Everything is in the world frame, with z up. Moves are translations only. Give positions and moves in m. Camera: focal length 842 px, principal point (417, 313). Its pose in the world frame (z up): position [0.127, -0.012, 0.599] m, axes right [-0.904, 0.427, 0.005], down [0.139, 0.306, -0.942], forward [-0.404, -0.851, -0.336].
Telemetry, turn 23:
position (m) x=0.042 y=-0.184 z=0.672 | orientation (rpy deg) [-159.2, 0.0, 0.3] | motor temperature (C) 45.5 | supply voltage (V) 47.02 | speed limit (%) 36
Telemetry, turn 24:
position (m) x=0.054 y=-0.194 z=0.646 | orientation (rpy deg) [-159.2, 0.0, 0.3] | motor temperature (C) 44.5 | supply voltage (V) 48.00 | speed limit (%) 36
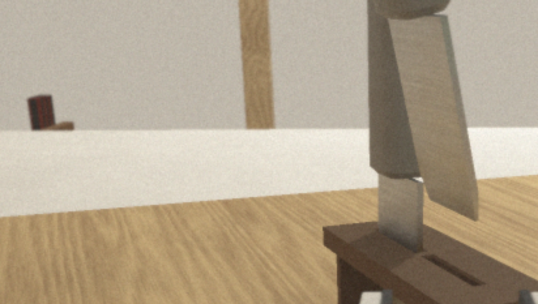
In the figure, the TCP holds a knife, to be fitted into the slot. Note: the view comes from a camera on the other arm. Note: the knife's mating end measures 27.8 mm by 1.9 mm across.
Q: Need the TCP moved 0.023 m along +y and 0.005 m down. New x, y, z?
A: x=0.054 y=-0.171 z=0.641
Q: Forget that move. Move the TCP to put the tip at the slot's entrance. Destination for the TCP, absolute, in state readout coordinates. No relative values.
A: x=0.054 y=-0.194 z=0.630
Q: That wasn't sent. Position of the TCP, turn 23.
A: x=0.042 y=-0.184 z=0.672
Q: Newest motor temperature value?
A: 44.5 C
